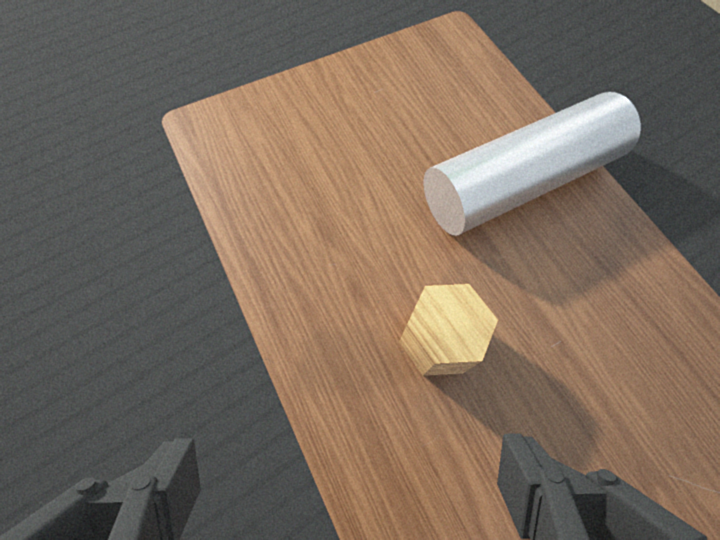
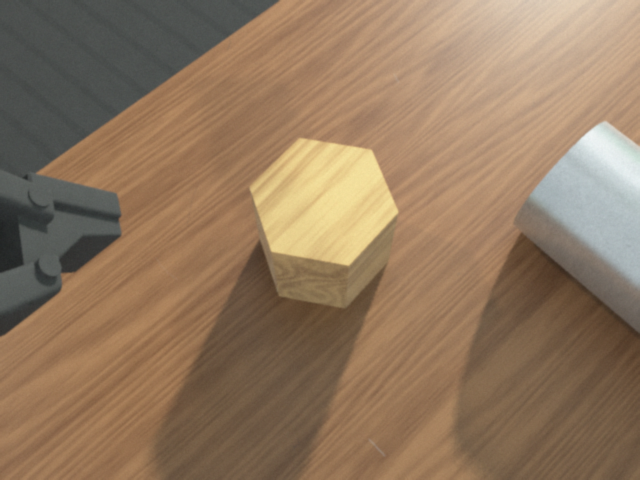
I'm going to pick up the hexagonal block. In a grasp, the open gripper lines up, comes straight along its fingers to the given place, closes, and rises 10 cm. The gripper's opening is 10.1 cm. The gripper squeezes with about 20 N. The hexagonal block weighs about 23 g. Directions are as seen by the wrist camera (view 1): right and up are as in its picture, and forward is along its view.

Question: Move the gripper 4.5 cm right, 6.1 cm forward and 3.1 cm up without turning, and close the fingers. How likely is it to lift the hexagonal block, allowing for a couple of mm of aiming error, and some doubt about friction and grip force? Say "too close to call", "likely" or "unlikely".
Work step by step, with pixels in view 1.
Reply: Open fingertips: [342, 340] and [551, 338]
Their height above the table: 2.0 cm
Way in: clear.
The fingers overlap it by 2.0 cm from their tips.
Width at the pads: 4.1 cm
Once gripped, the pads press on it head-on.
Weight: about 23 g
Center of mass: [444, 331]
The pads can hold that.
Answer: likely
